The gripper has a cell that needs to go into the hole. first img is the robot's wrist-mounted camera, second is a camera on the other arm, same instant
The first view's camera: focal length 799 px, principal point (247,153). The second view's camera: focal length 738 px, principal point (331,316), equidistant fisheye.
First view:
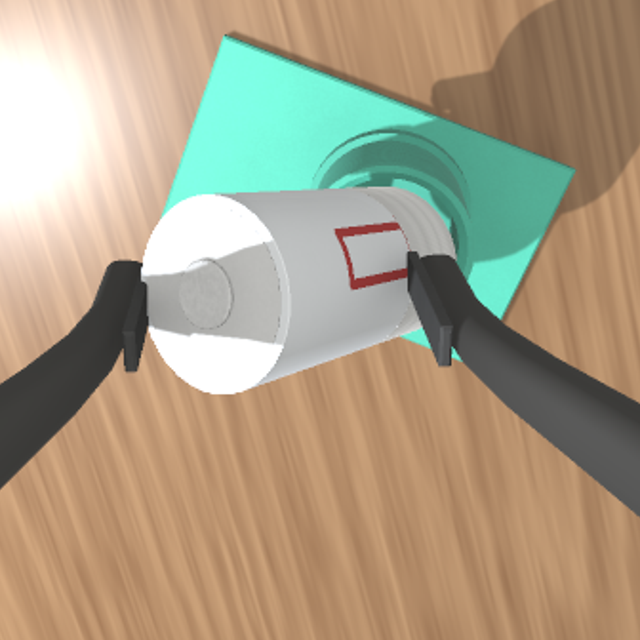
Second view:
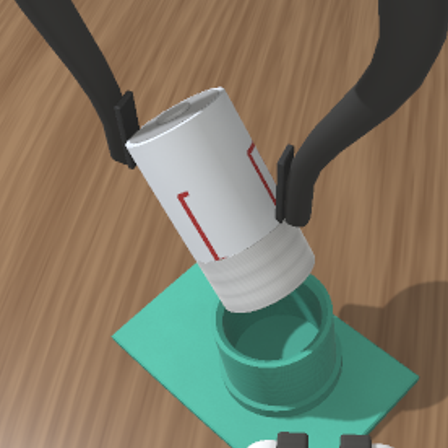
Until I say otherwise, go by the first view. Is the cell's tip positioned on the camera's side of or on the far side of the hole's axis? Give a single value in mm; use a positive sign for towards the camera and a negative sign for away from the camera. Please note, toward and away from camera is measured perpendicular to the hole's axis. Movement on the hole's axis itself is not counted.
2.7
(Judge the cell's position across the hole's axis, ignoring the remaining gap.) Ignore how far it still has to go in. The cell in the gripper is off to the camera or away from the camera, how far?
To the camera, 2.7 mm.
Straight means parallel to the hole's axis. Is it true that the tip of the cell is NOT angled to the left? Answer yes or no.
yes
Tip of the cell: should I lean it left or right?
Left.
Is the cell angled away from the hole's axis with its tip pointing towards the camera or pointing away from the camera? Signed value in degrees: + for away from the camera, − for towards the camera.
14
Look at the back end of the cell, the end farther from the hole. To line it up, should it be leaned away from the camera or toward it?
Away
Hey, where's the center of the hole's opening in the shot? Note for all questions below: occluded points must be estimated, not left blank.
(388,247)
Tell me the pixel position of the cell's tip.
(388,259)
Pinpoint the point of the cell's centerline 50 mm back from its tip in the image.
(249,285)
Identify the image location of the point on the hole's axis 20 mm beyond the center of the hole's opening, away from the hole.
(387,278)
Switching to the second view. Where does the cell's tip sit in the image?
(269,280)
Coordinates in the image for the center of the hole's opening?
(271,313)
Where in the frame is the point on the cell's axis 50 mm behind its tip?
(192,147)
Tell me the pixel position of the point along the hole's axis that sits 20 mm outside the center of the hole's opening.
(263,278)
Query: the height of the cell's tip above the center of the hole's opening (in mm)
15.4 mm
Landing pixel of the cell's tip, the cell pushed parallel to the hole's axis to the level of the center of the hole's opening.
(274,307)
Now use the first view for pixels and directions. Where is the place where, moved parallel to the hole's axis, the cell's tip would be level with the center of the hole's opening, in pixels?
(388,236)
